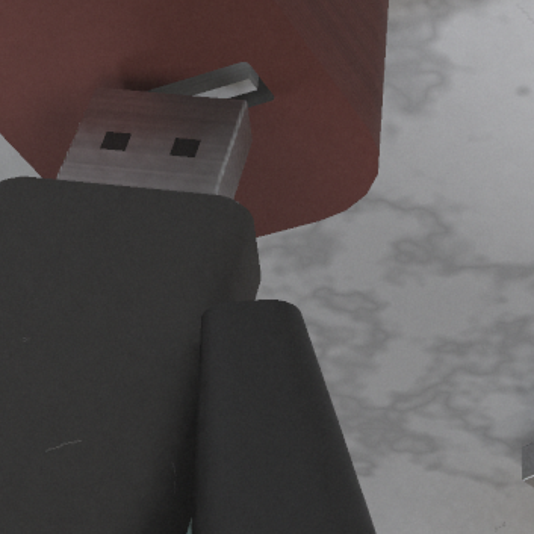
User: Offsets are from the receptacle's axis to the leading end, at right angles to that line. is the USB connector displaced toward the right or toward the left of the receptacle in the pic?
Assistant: toward the left
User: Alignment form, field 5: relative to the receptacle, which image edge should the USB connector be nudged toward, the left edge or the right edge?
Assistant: Right edge
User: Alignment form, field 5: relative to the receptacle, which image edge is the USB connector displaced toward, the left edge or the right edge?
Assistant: Left edge
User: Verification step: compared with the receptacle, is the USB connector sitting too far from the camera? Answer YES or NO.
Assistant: NO
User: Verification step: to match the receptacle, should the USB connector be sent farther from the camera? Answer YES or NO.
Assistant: YES
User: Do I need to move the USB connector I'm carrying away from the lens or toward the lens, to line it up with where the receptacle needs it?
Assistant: I need to move it away from the lens.
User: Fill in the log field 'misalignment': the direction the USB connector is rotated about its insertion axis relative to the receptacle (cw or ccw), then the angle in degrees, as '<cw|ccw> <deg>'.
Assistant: cw 23
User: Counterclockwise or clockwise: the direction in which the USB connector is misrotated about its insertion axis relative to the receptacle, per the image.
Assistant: clockwise
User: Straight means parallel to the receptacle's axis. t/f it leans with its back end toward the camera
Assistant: true
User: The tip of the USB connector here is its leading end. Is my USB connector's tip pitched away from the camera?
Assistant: Yes.
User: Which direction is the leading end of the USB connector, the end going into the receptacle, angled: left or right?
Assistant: right
